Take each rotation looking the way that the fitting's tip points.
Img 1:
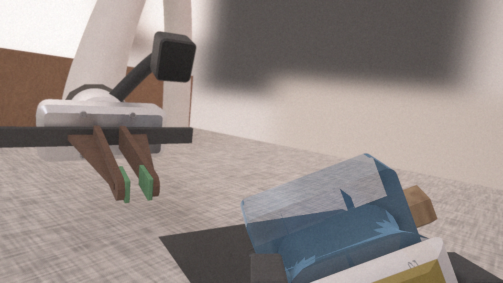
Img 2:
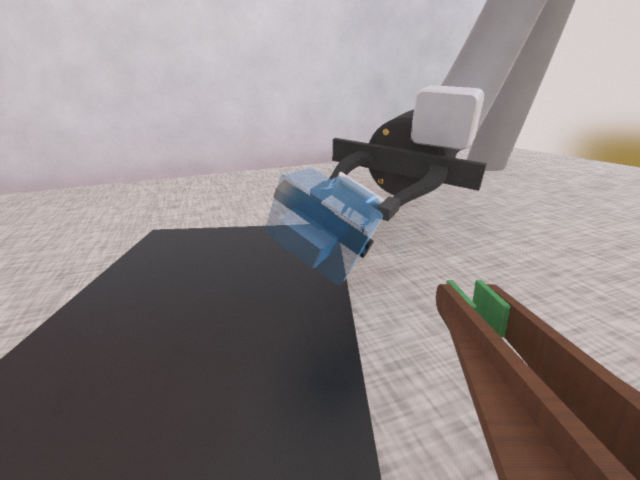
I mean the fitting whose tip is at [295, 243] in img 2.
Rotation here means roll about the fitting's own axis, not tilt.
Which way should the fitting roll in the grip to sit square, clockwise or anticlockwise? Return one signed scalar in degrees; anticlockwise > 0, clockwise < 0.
-20
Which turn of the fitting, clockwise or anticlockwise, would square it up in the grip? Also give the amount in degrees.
Clockwise, 20°
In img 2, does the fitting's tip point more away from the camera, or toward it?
Toward
